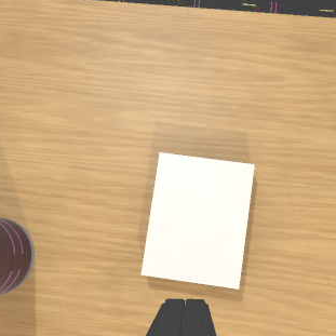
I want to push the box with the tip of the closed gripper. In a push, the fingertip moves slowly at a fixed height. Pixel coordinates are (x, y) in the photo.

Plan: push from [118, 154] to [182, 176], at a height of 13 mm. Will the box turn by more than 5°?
Yes.
